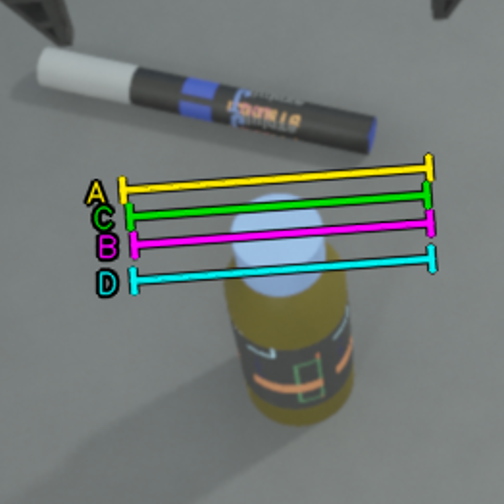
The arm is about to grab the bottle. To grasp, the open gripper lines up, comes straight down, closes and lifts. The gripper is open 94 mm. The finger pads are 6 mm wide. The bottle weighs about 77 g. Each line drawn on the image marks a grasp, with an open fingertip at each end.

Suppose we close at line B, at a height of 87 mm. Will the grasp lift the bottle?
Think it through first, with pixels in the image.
Open fingertips: [134, 244] and [430, 222]
Way in: clear.
The fingers overlap it by 13 mm from their tips.
Width at the pads: 26 mm
Once gripped, the pads press on it about 10° from head-on.
Weight: about 77 g
Center of mass: [290, 318], 8 mm horizontally from the middle of where it's gripped
The pads can hold that.
Answer: Yes.
